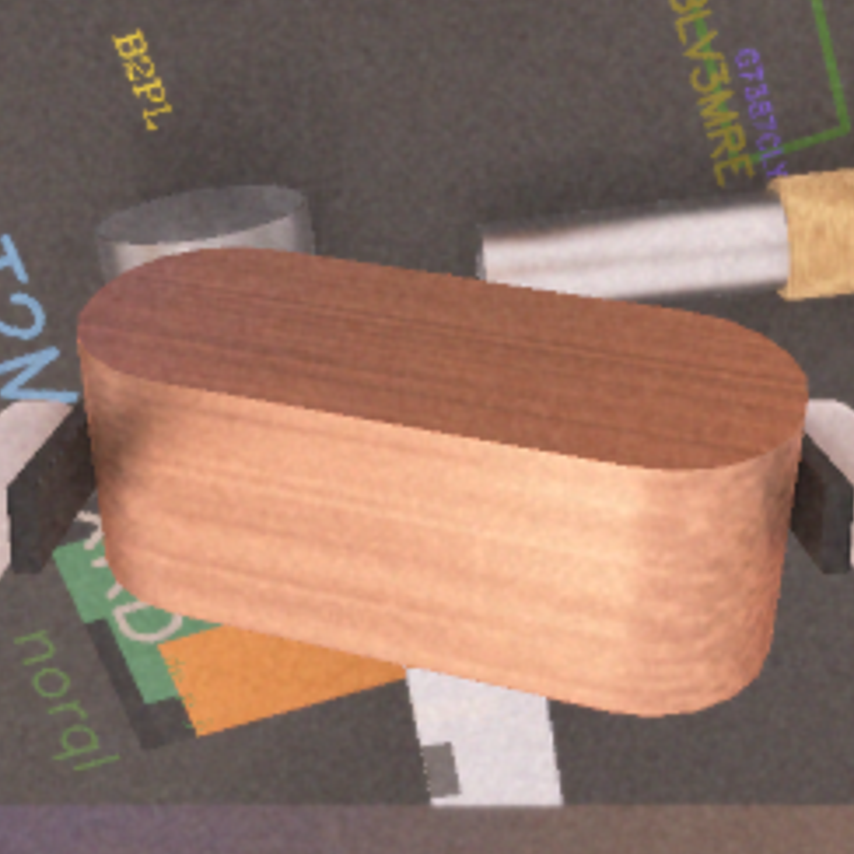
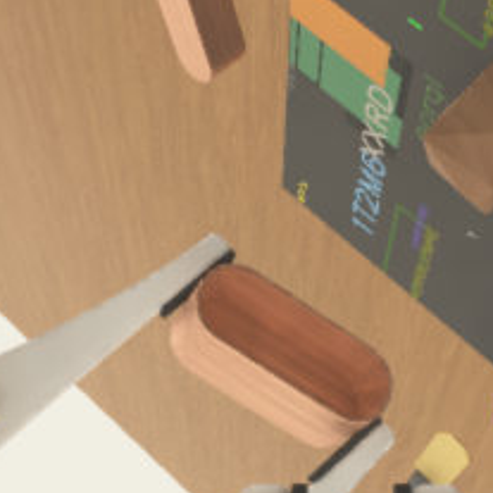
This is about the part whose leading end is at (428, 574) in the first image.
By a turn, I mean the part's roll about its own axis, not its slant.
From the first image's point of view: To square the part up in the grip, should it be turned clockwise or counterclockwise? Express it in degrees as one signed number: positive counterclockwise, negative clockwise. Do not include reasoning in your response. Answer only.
18

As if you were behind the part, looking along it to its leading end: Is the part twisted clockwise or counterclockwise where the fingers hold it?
clockwise

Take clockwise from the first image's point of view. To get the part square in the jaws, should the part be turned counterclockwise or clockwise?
counterclockwise

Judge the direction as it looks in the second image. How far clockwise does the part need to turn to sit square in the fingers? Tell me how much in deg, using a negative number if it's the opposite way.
18
